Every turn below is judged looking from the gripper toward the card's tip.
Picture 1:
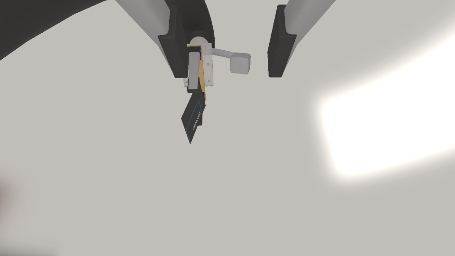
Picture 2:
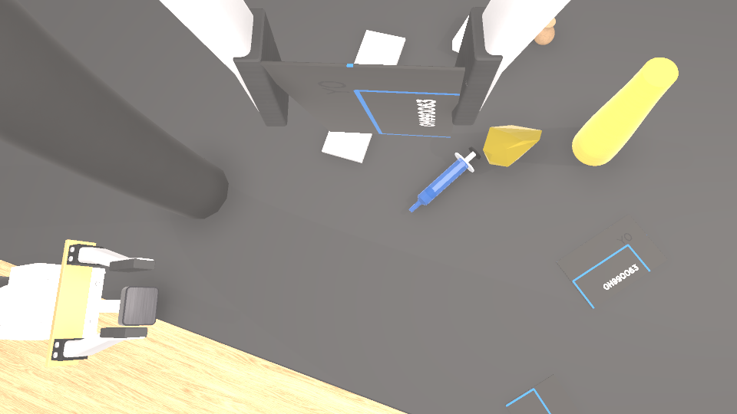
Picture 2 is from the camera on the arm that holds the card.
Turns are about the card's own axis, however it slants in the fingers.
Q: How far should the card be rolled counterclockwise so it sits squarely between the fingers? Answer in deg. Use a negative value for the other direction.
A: 5
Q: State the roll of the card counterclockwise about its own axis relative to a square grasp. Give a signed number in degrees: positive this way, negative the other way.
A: -5
